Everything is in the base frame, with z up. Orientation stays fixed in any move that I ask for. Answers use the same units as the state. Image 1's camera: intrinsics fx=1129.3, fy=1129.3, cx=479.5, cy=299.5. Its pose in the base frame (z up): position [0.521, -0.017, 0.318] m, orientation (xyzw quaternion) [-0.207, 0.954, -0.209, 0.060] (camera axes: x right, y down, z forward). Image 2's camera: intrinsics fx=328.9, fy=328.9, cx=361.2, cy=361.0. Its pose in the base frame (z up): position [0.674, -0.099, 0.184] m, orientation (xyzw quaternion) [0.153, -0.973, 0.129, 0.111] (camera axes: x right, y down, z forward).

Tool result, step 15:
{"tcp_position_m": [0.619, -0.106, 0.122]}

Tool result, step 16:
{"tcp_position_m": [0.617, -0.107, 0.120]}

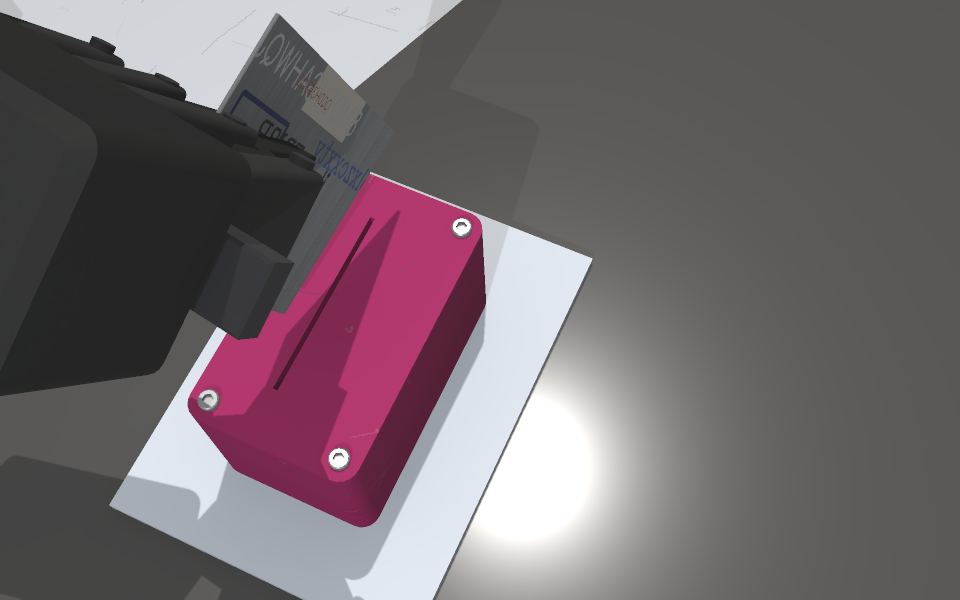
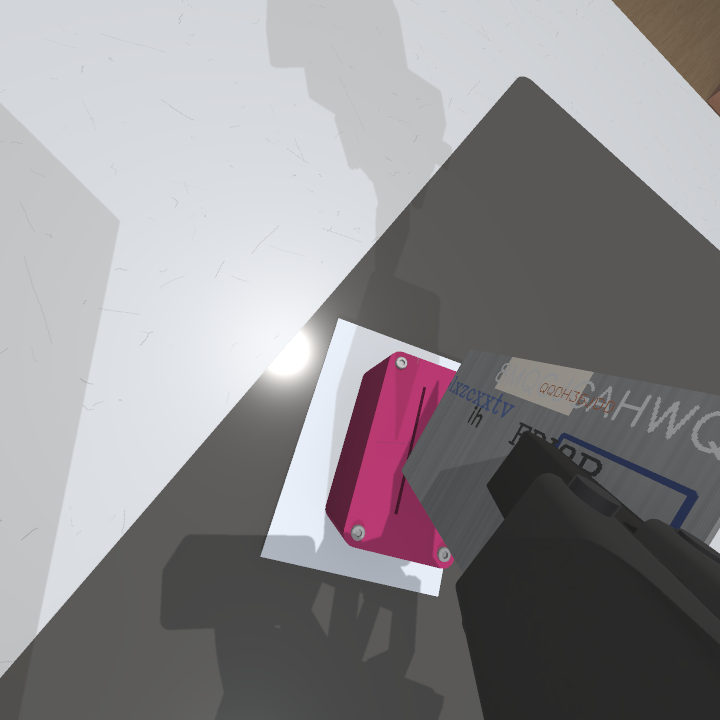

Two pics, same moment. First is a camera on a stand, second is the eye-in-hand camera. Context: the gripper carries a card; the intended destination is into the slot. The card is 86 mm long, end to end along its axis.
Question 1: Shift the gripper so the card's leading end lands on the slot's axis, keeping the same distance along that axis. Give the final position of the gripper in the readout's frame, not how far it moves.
[0.616, -0.093, 0.120]

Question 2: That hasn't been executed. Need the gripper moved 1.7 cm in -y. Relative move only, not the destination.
[0.000, -0.017, 0.000]

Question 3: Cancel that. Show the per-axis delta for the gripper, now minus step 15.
[-0.002, -0.001, -0.002]

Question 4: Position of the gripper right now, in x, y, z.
[0.617, -0.107, 0.120]
